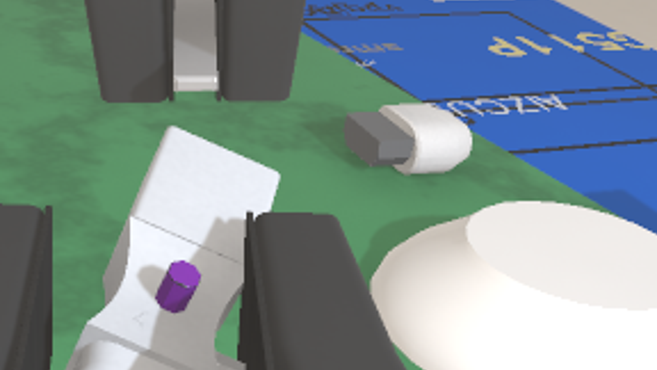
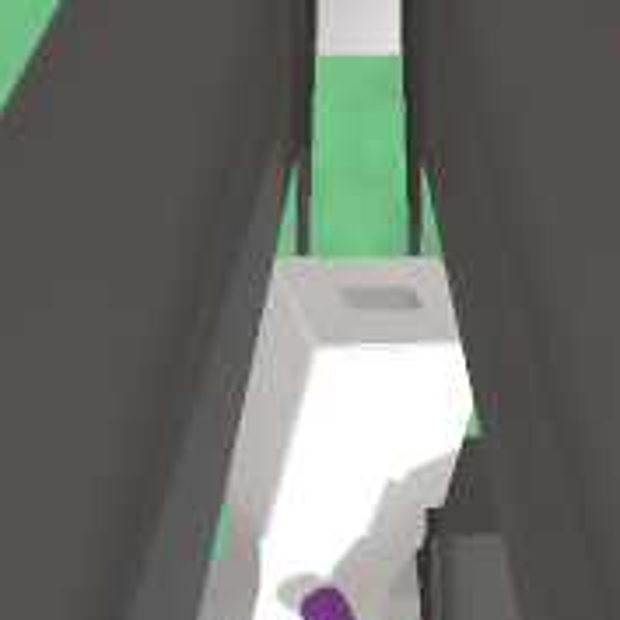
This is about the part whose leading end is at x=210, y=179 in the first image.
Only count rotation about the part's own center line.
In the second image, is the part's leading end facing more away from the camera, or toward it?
Toward
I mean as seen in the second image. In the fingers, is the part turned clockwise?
No
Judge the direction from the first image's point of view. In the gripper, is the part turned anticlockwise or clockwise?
Clockwise
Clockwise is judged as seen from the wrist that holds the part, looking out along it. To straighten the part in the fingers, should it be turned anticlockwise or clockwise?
Anticlockwise
